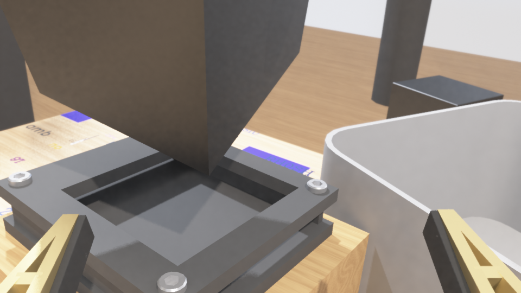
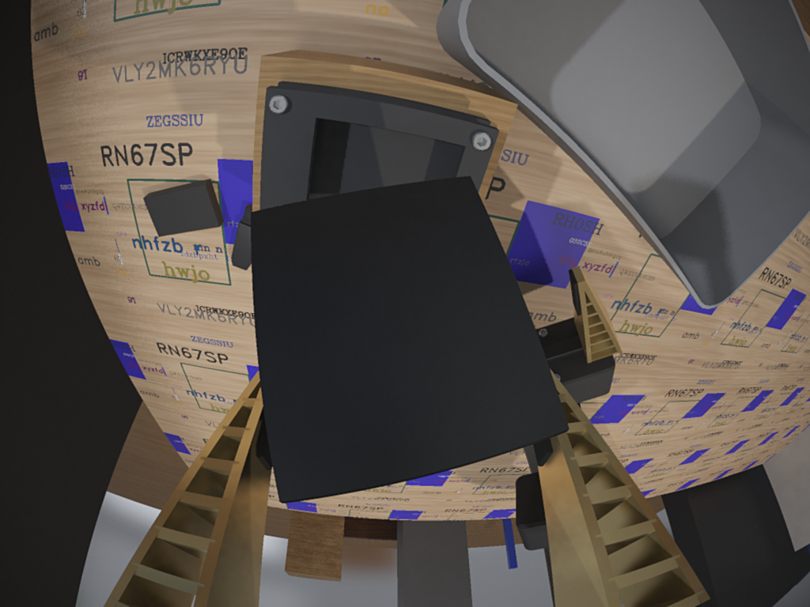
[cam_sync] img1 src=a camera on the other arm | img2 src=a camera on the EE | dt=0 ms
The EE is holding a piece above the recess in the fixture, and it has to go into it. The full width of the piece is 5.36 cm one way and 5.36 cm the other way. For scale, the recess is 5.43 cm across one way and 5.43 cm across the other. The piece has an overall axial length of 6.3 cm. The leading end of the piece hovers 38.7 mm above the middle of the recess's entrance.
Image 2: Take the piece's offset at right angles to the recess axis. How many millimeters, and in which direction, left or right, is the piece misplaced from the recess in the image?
1 mm, left
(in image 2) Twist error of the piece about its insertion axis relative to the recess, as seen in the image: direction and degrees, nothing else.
counterclockwise 13°
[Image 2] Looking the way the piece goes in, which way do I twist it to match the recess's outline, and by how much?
Clockwise, 13°
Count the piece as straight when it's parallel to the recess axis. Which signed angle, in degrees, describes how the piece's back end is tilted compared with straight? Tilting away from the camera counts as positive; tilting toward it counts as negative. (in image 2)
+22°
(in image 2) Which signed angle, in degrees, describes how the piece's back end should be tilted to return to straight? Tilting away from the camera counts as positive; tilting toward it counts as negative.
-22°
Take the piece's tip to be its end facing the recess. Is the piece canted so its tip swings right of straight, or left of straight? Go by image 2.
Left
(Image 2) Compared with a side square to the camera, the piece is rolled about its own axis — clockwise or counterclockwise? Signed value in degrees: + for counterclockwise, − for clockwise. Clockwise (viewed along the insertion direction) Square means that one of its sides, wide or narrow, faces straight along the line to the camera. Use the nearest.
-5
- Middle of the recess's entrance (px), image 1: (183, 188)
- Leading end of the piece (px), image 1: (178, 72)
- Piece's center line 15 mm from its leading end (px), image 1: (174, 30)
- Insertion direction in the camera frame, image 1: [-0.06, 0.91, 0.42]
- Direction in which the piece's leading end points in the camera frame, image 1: [-0.07, 0.61, 0.79]
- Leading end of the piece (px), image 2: (366, 251)
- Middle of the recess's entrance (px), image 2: (377, 197)
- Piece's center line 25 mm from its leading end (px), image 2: (384, 328)
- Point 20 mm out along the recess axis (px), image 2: (374, 221)
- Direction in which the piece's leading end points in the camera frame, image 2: [-0.23, -0.88, 0.40]
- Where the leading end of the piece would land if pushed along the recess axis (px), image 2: (374, 196)
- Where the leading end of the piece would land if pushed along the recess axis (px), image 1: (180, 187)
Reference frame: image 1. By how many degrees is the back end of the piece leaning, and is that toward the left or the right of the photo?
3°, toward the left.
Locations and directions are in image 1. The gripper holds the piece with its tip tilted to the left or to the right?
The tip is tilted to the right.
